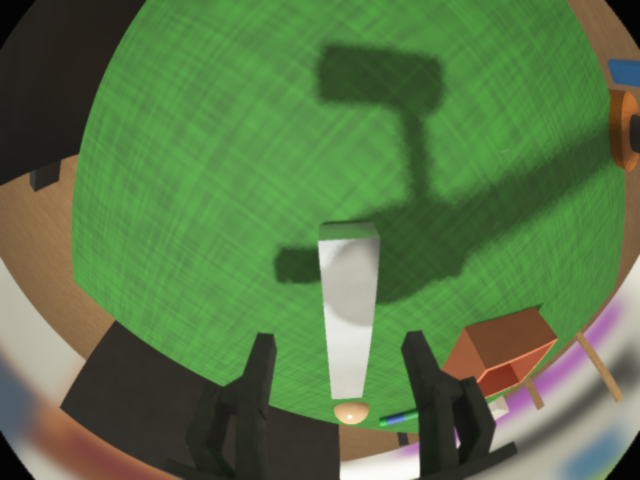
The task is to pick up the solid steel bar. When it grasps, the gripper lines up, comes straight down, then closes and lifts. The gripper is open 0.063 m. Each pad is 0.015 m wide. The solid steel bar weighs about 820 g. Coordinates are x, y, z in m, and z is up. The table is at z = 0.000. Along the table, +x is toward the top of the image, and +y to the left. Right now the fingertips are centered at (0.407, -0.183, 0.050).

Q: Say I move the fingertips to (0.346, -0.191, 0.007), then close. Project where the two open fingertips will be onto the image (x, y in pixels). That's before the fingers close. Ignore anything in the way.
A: (303, 345) and (382, 344)

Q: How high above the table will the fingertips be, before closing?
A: 0.007 m

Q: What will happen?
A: It's held firmly, and lifts cleanly.

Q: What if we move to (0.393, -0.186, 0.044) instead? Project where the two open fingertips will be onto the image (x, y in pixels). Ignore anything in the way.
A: (285, 350) and (399, 347)

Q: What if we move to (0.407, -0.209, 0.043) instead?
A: (329, 334) and (443, 326)

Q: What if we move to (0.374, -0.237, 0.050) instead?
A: (375, 374) and (464, 360)

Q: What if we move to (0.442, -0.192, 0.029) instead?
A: (293, 258) and (425, 258)
